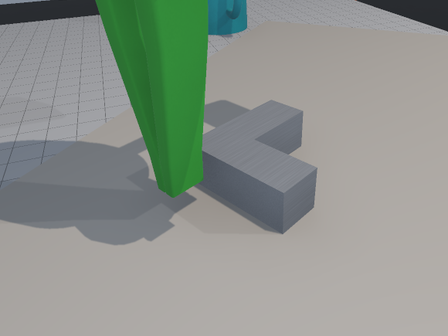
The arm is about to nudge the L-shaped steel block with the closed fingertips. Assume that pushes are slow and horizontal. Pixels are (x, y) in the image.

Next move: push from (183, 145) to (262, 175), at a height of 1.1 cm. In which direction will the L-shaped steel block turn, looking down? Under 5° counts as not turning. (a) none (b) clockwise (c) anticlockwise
c
